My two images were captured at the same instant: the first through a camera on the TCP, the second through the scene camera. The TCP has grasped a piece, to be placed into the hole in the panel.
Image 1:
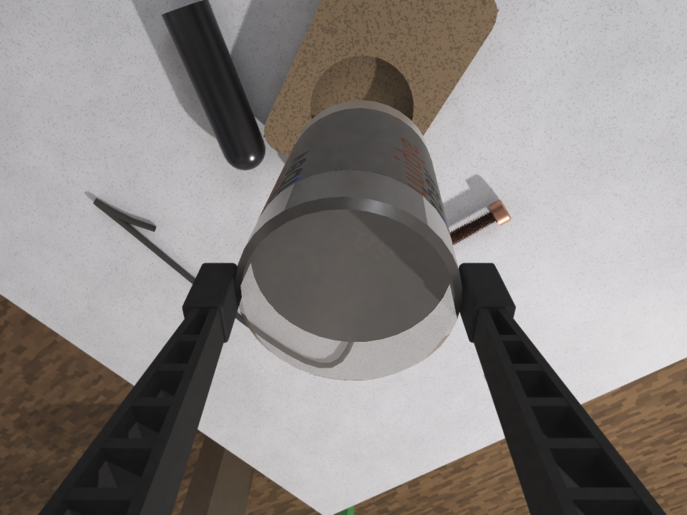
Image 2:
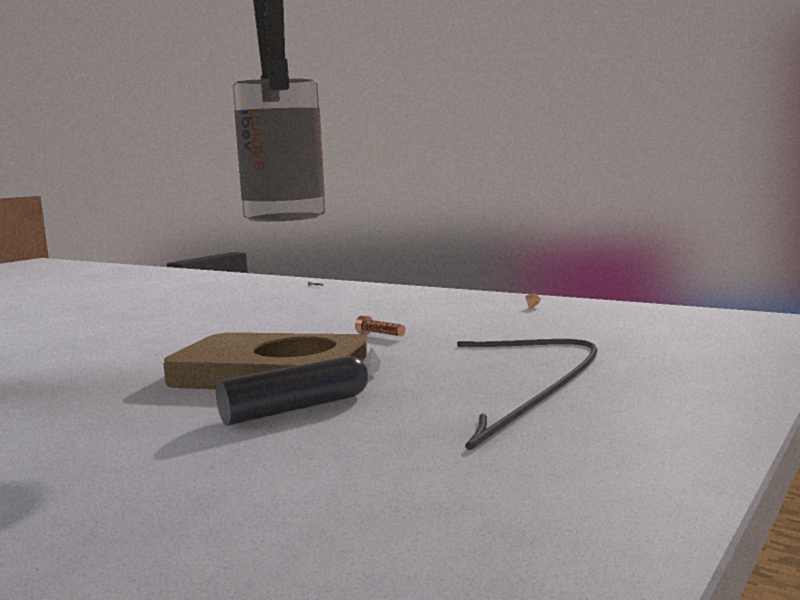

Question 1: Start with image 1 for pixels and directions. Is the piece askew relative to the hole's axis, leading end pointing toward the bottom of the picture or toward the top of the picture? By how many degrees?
Up, 0.1 degrees
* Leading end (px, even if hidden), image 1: [360, 169]
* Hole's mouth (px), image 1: [361, 111]
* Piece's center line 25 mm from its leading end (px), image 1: [358, 196]
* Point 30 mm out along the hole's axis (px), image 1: [362, 126]
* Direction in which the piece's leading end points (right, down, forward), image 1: [0.07, -0.53, 0.85]
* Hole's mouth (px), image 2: [294, 346]
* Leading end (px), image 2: [284, 216]
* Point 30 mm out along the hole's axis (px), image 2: [291, 304]
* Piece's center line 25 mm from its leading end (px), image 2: [282, 179]
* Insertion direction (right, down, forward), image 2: [0.05, 0.98, 0.18]
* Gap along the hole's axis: 90 mm
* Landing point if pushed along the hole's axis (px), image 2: [294, 346]
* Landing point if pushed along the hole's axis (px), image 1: [360, 110]

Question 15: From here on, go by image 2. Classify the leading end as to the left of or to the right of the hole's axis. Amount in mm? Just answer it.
0 mm
